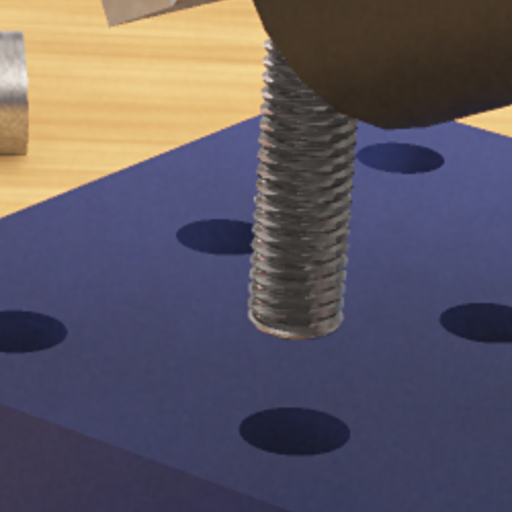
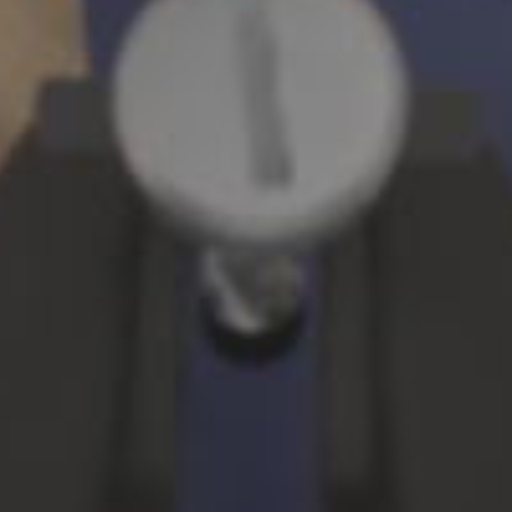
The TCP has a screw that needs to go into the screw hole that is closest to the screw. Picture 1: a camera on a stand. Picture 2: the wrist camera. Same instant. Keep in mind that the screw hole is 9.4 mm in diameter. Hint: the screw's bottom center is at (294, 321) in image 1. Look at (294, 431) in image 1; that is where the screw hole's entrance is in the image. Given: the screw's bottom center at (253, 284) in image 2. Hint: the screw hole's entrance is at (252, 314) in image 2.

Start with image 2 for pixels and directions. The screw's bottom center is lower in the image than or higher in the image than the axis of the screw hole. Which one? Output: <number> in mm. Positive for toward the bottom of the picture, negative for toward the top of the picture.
-0.5
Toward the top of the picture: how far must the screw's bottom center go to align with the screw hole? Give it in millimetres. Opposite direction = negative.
-0.5
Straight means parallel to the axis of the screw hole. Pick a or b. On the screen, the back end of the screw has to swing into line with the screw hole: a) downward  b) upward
b
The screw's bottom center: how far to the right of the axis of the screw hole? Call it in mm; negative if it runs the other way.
0.0
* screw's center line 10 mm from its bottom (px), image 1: (302, 207)
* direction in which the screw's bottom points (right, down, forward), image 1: [-0.11, 0.84, 0.53]
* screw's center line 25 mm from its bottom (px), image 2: (256, 217)
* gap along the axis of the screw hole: 9.8 mm
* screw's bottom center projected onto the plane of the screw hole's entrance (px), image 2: (253, 308)
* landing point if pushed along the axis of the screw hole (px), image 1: (290, 429)
